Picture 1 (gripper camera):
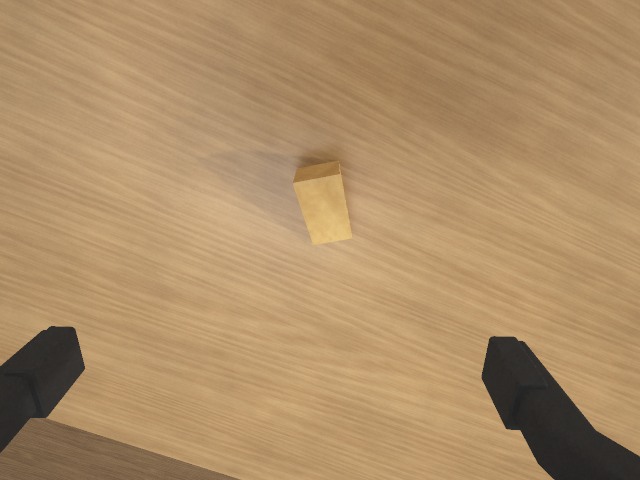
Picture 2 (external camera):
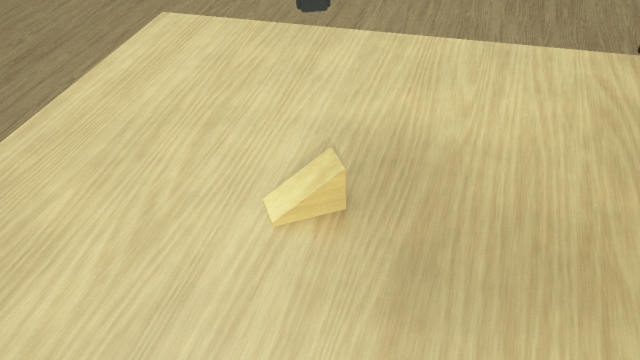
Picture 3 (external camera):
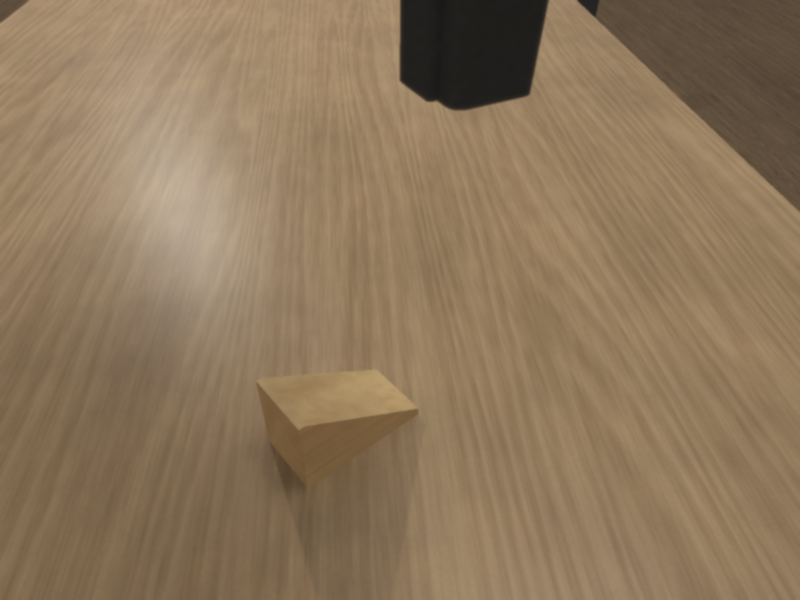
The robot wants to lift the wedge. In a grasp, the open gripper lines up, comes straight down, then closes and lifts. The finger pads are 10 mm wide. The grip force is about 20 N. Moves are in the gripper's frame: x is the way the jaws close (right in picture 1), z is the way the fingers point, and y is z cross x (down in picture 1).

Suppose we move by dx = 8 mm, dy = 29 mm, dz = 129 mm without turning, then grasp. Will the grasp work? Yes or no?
No

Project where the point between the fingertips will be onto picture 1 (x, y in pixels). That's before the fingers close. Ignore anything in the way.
(319, 248)

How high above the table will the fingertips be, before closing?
13 mm

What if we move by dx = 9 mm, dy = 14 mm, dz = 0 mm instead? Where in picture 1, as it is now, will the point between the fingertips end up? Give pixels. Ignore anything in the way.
(319, 395)

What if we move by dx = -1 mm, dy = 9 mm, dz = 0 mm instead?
(278, 381)

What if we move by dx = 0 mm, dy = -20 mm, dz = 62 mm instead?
(297, 200)

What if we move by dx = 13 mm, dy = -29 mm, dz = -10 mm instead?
(338, 265)

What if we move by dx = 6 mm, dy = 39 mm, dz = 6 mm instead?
(307, 448)

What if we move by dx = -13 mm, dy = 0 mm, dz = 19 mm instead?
(245, 309)

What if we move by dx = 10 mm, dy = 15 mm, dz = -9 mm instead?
(320, 426)
